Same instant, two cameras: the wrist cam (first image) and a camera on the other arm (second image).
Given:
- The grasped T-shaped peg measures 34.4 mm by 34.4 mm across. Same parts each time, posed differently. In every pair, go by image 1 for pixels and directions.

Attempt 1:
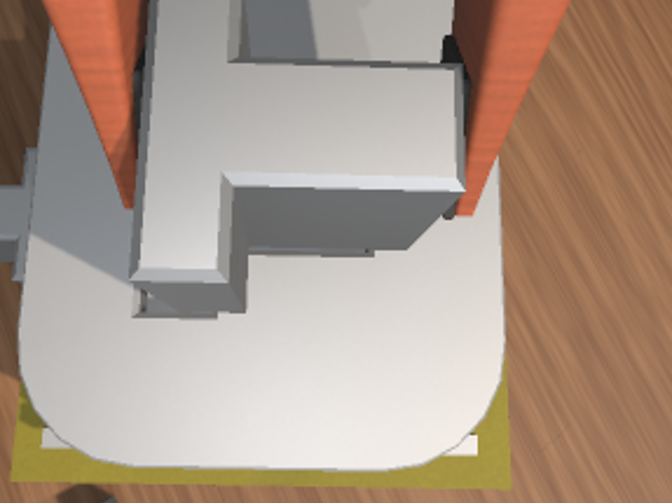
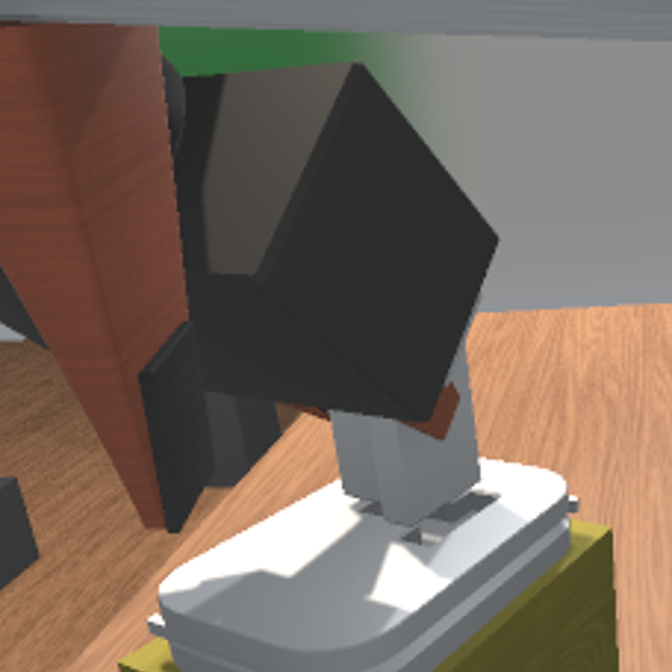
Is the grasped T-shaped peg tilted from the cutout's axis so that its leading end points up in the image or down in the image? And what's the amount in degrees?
0.0 degrees

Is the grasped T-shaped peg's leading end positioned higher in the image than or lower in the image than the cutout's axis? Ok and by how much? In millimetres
lower, 1 mm
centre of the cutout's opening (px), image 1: (257, 200)
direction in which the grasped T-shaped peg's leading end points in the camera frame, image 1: [-0.04, 0.26, 0.96]

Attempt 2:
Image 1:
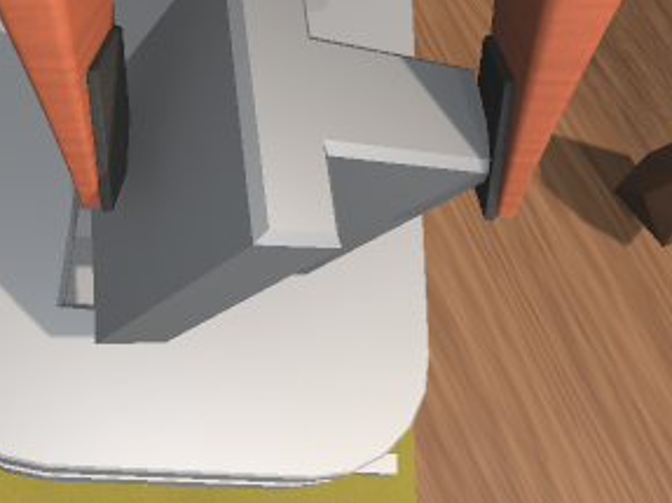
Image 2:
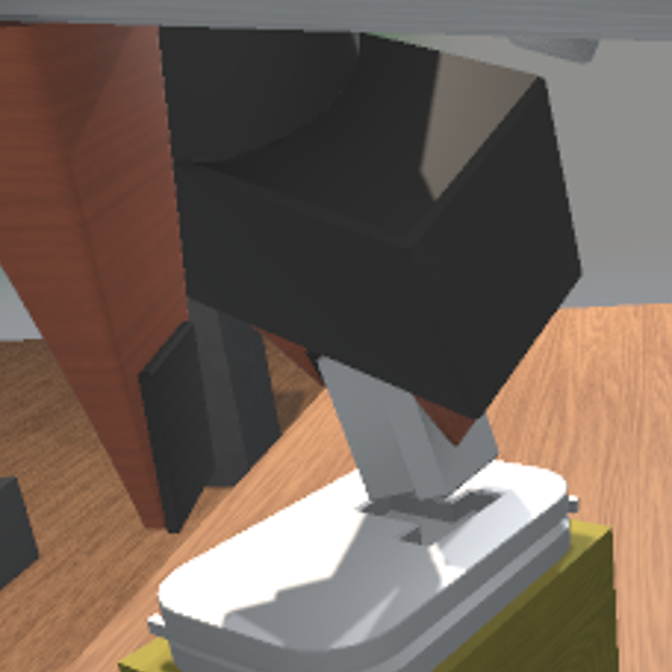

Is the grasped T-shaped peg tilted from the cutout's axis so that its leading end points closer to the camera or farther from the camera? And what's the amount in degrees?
closer, 5.3 degrees

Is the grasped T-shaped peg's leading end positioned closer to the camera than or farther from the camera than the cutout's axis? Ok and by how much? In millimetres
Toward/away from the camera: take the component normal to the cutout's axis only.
closer, 6 mm
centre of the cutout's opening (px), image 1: (196, 202)
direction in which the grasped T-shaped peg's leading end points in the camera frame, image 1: [-0.53, 0.39, 0.76]

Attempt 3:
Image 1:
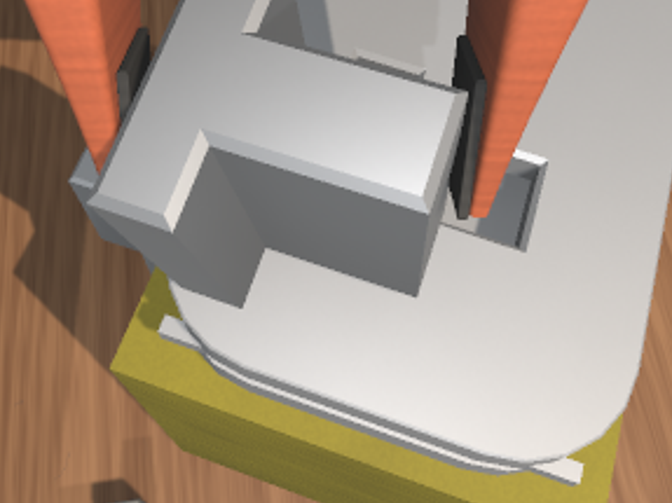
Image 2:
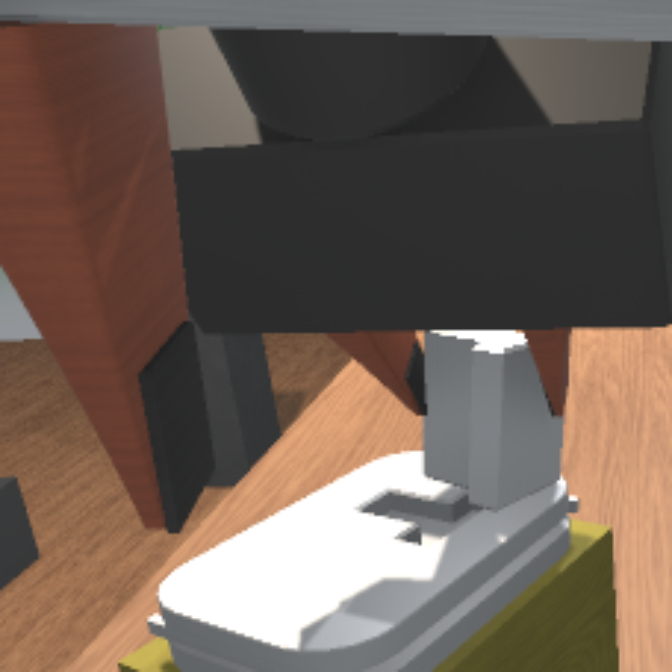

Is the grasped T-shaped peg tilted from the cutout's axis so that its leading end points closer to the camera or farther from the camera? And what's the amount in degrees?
farther, 6.9 degrees

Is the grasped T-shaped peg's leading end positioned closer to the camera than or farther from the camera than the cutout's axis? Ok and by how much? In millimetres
closer, 15 mm
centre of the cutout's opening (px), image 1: (427, 169)
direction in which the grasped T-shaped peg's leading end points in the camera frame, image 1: [0.08, 0.36, 0.93]
